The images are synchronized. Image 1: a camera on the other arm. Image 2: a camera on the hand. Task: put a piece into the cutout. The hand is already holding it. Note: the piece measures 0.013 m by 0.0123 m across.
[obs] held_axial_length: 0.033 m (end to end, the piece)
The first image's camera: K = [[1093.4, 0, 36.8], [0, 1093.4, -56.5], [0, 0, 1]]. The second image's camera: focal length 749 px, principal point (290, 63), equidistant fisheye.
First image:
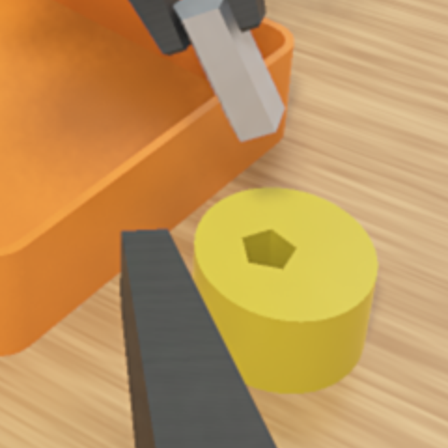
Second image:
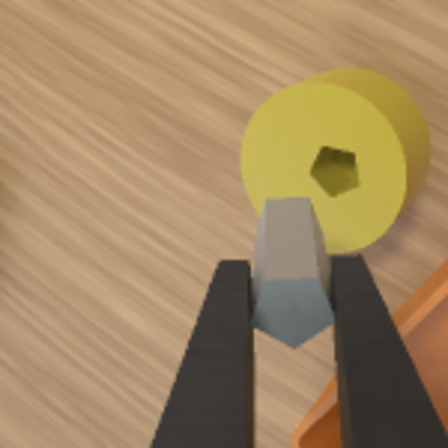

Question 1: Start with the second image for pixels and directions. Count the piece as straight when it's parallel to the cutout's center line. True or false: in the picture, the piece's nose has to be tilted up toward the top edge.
False

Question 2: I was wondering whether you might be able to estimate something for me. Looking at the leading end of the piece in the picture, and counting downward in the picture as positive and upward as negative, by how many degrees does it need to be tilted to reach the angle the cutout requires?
+2°

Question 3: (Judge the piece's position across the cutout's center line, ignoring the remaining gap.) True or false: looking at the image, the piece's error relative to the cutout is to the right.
True

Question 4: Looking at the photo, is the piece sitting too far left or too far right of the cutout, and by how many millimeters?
Too far right, 5.3 mm

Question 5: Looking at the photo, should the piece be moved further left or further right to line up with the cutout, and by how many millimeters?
Further left, 5.3 mm

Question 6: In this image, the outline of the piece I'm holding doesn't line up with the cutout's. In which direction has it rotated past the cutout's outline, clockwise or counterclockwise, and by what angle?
Counterclockwise, 9°.

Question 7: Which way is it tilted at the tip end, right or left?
left
